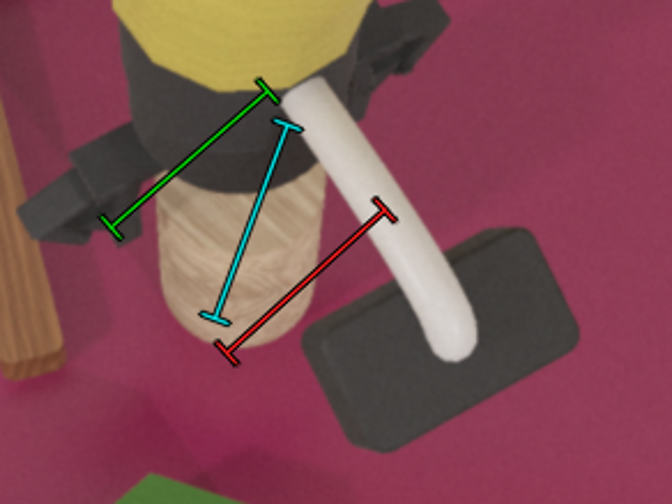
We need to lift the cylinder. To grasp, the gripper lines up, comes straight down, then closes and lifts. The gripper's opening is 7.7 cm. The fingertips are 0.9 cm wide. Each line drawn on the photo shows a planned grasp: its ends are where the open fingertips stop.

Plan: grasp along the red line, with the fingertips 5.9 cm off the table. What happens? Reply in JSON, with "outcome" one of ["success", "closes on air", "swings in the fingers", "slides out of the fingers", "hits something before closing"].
{"outcome": "slides out of the fingers"}
